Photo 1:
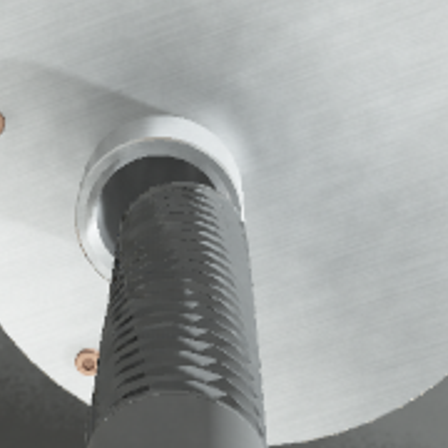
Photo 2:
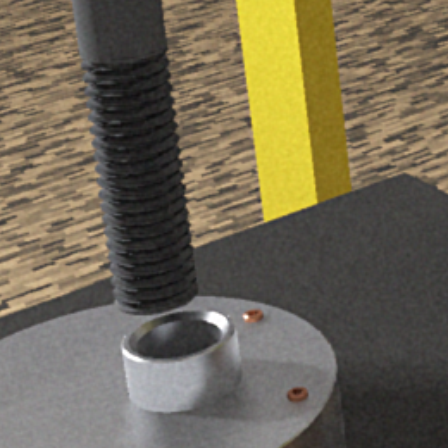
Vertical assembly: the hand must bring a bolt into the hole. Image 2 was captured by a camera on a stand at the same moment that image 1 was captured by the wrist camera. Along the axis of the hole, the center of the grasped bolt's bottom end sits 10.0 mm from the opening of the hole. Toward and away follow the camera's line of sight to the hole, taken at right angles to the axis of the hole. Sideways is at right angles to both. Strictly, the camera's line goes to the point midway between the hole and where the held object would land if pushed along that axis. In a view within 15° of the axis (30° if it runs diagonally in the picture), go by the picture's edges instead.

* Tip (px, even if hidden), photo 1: (182, 240)
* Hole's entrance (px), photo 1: (159, 220)
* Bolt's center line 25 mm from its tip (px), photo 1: (180, 313)
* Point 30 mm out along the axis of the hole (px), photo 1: (153, 290)
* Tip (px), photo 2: (157, 299)
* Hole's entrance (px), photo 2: (178, 333)
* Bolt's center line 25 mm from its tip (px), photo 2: (144, 202)
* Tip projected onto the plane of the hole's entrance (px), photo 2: (162, 335)
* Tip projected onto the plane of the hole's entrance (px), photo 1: (183, 219)
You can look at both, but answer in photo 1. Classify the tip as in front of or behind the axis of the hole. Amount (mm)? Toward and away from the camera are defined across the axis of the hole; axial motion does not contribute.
0 mm
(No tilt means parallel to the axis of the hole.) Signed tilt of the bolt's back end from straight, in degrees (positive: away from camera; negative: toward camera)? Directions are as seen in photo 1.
+3°
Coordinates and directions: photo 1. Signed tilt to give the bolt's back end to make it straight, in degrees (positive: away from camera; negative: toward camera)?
-3°
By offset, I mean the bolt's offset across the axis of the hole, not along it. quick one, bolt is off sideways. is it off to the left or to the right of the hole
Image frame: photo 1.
to the right
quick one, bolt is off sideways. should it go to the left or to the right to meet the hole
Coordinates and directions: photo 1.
to the left
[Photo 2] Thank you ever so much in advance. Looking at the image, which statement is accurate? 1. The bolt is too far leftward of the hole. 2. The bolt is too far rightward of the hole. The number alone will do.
1
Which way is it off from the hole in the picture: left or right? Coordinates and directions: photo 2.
Left
